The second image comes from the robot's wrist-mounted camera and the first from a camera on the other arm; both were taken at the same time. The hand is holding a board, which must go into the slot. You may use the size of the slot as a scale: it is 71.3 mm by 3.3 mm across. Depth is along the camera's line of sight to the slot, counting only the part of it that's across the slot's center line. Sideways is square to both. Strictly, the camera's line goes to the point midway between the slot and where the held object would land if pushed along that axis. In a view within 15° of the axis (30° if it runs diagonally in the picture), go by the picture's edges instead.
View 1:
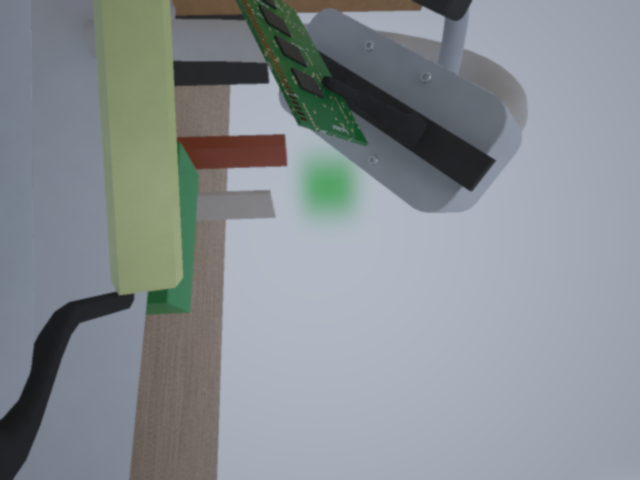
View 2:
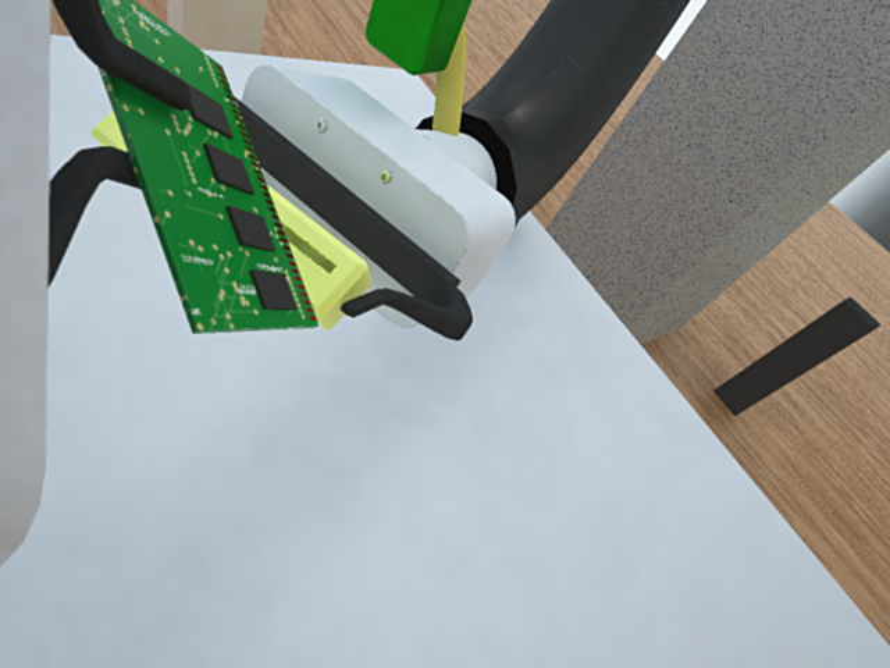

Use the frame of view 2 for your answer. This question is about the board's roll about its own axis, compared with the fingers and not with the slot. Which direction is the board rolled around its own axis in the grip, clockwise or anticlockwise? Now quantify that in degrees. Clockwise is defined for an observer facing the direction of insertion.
23° anticlockwise

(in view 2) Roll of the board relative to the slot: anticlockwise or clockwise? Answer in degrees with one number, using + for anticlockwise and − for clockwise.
-31

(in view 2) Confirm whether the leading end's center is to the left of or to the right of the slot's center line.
right

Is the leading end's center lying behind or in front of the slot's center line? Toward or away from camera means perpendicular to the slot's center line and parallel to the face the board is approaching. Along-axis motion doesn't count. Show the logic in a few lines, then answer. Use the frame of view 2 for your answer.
View 2: leading end at (267, 195), slot at (243, 199)
View 1: leading end at (254, 33), slot at (168, 87)
Let g be the gap along the axis, d the offset away from view 2's camera, and s the offset to the right in view 2
s ≈ 6.0 mm
In view 2 it looks -1.9 mm out along the axis: 0.55 g + 0.84 d - 0.03 s = -1.9
In view 1 it looks 24.8 mm out along the axis: 0.98 g + 0.12 d + 0.18 s = 24.8
Solving: g = 26.6 mm, d = -19.5 mm
=> in front

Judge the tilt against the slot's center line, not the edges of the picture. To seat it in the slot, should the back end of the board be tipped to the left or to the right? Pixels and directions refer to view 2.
right

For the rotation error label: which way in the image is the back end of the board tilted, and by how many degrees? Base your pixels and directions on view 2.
Left, 21°

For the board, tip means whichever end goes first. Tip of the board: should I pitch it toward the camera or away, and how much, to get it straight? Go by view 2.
Toward, 5°

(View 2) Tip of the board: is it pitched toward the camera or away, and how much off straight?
Away, 5°
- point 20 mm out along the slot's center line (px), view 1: (236, 97)
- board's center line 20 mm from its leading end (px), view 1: (293, 55)
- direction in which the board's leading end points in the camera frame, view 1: [-0.57, 0.05, -0.82]
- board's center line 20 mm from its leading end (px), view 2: (215, 173)
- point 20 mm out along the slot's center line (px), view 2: (219, 161)
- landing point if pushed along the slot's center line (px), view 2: (293, 240)
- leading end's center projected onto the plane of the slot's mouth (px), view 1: (164, 11)

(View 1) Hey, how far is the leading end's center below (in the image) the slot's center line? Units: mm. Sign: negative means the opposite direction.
-19.0

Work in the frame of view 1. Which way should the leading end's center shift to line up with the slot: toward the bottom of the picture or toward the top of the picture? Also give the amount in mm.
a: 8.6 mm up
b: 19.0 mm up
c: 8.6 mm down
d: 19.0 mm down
d
